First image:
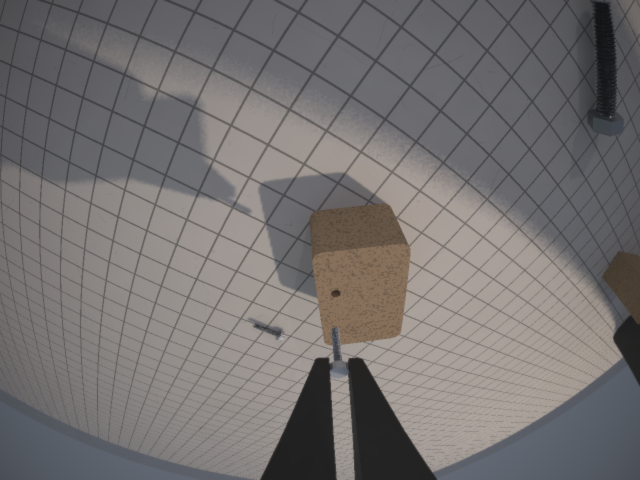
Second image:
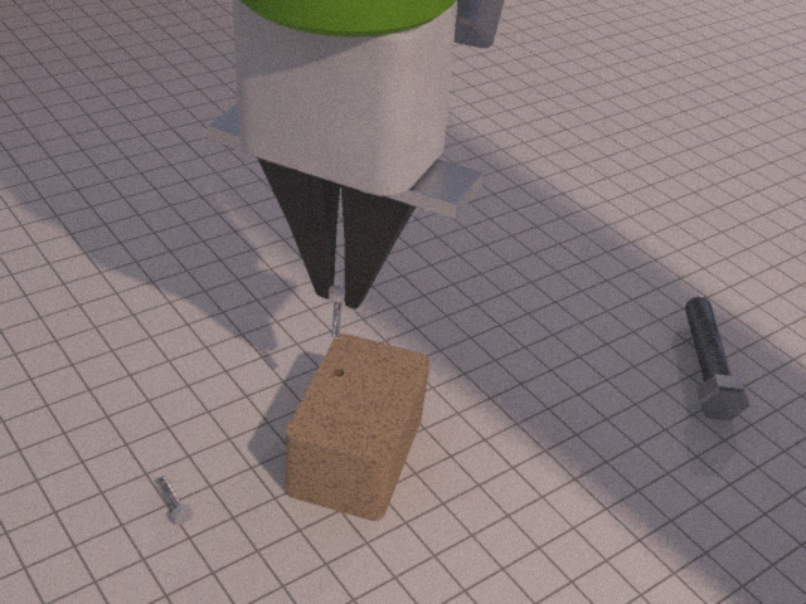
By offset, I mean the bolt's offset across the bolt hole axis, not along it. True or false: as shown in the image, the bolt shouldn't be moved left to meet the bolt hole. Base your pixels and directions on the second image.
True
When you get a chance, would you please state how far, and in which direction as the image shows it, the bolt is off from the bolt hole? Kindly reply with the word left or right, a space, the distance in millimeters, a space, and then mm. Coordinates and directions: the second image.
left 2 mm
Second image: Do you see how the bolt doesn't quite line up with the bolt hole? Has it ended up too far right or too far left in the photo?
It's ended up too far left.
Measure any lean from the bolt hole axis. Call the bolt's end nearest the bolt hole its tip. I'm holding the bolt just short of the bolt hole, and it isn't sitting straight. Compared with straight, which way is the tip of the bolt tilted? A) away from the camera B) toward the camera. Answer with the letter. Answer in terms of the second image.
B
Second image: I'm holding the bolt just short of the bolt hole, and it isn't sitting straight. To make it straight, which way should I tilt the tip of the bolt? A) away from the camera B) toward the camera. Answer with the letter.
A
